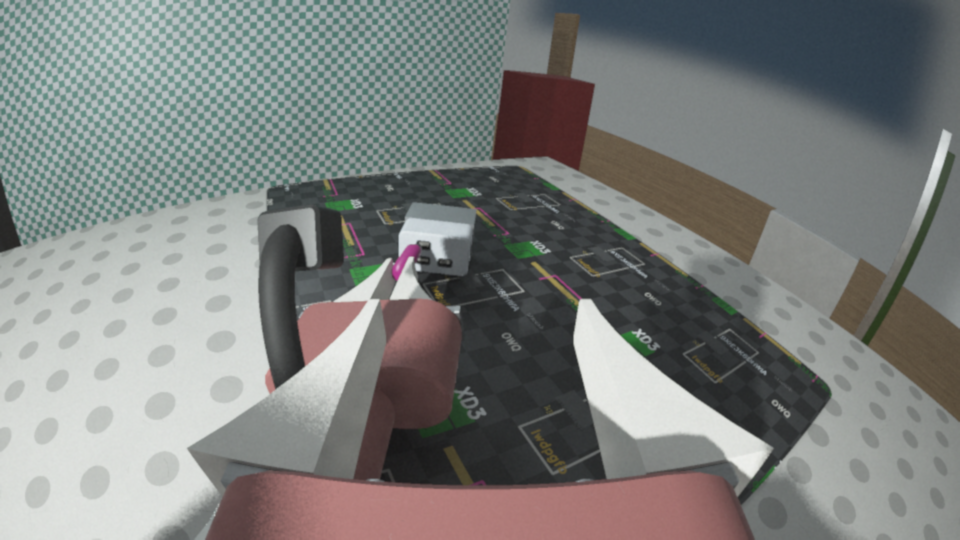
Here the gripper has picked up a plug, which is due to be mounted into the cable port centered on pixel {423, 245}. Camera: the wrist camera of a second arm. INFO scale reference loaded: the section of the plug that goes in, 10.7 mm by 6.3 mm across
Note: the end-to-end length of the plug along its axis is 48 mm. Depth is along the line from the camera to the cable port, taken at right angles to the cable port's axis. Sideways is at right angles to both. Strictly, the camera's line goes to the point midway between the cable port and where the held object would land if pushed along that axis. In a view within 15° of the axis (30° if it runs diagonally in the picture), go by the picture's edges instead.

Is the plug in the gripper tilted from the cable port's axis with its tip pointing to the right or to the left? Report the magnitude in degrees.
5° right
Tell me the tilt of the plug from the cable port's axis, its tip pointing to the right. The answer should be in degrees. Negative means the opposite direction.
5
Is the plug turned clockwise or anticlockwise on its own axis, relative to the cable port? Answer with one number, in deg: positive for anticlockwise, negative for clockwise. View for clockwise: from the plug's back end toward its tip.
12
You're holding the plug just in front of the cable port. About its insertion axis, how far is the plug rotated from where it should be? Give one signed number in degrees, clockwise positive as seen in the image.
-12°
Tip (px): (415, 247)
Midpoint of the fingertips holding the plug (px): (402, 267)
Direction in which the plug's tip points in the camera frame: [0.13, -0.48, 0.87]
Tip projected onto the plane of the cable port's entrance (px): (418, 240)
